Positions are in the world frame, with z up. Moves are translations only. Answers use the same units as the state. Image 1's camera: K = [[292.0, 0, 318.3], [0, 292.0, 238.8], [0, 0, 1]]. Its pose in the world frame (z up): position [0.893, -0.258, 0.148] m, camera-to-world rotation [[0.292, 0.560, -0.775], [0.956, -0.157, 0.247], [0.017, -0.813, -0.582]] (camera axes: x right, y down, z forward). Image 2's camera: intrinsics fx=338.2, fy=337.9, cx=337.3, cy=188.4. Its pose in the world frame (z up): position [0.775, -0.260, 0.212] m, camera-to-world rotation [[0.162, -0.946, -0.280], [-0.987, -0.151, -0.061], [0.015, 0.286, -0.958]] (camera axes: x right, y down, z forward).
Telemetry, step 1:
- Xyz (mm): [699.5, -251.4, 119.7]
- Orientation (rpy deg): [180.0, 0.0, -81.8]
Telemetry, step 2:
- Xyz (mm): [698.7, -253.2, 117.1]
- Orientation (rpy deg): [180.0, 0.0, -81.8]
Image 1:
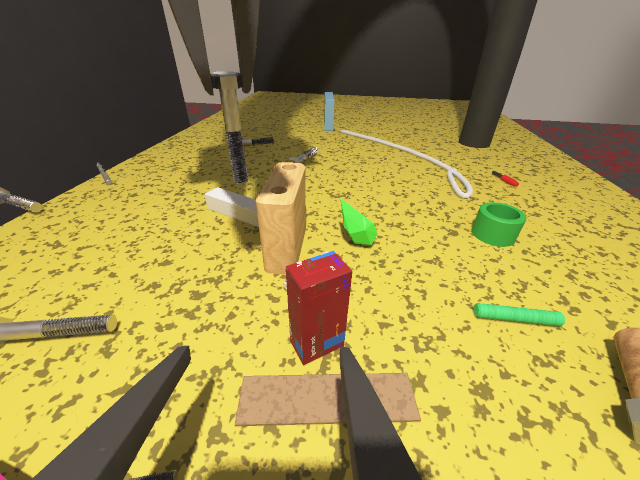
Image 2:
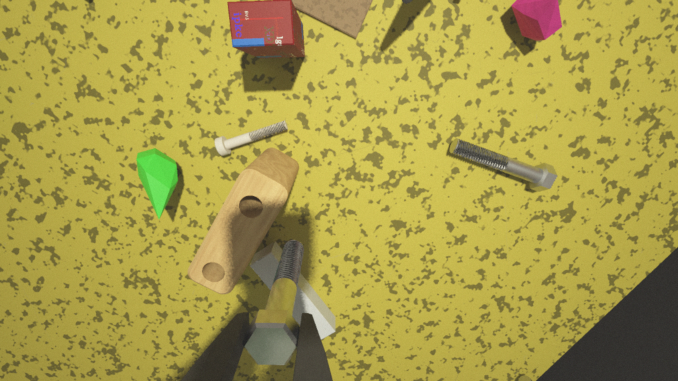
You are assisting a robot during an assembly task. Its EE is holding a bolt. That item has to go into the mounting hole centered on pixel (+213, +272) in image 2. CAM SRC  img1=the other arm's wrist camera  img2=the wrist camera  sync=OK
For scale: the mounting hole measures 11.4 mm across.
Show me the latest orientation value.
[180.0, 0.0, -81.8]

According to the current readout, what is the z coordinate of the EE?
117.1

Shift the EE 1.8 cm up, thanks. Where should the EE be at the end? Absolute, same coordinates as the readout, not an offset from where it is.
[698.7, -253.2, 135.1]
